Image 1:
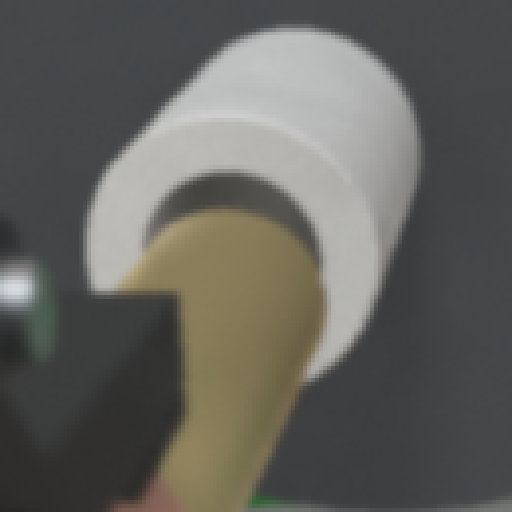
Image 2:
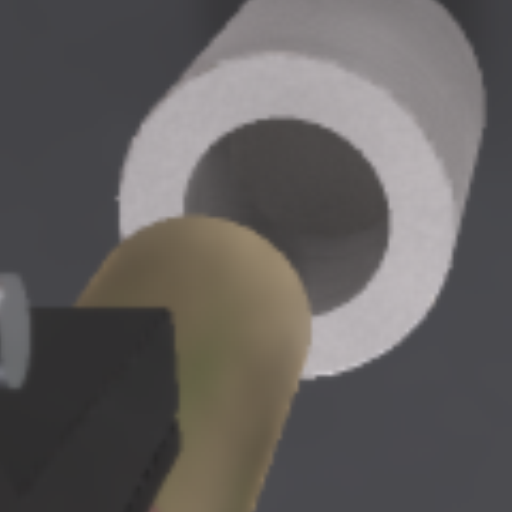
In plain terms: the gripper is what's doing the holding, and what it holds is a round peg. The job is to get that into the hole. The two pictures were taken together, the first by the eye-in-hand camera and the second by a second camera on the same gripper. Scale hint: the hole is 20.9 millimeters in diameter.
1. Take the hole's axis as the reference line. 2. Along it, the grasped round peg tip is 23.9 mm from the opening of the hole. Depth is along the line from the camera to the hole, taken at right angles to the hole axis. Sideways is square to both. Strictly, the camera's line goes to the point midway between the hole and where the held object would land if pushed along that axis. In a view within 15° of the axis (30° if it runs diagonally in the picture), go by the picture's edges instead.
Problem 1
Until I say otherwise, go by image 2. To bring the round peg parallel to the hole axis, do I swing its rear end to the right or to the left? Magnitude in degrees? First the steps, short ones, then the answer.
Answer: Tip at [203, 316]
10 mm back along its center line: [186, 350]
If it were straight, that would be at [184, 350]
The difference has a component of 1.6 px to the right
At about 11.66 px/mm, that's 1.6 / 11.66 = 0.1 mm
Its rear end leans asin(0.1 / 10) = 1° that way, so its tip points to the left
So: Left, 1°

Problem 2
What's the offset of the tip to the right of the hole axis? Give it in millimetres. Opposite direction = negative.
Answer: -2.5

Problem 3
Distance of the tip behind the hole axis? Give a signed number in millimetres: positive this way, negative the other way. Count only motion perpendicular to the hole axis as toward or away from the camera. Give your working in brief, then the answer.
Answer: Image 2: tip at [203, 316], hole at [286, 219]
Image 1: tip at [234, 298], hole at [232, 259]
Let g be the gap along the axis, d the offset away from image 2's camera, and s the offset to the right in image 2
s ≈ -2.5 mm
In image 2 it looks 11.4 mm out along the axis: 0.29 g + 0.96 d + 0.02 s = 11.4
In image 1 it looks 3.4 mm out along the axis: 0.33 g - 0.94 d + 0.05 s = 3.4
Solving: g = 24.0 mm, d = 4.7 mm
So: +4.7
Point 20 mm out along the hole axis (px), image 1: [199, 312]
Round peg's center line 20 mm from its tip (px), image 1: [195, 361]
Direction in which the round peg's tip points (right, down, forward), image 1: [0.02, -0.36, 0.93]
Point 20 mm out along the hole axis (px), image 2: [257, 275]
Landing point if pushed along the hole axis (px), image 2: [243, 246]
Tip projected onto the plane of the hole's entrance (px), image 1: [269, 236]
